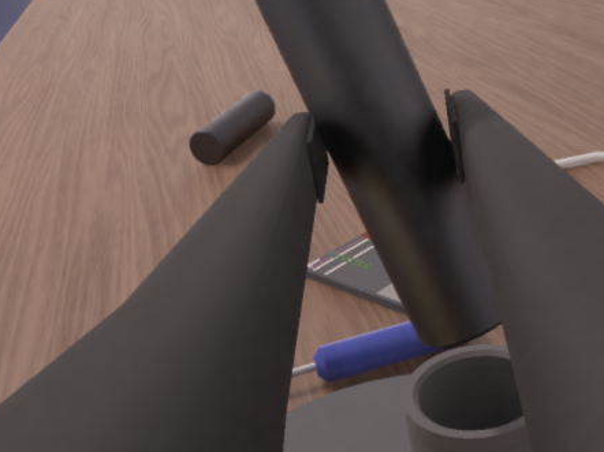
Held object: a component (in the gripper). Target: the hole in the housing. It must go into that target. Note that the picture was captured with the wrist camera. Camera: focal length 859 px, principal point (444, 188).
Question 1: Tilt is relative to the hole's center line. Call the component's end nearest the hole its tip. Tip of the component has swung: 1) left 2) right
2
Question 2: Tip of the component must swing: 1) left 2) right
1
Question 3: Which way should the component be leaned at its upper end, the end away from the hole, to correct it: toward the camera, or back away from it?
Toward the camera
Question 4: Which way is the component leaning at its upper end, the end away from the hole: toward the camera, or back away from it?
Back away from it
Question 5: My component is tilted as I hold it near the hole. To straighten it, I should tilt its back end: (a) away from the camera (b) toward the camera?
b
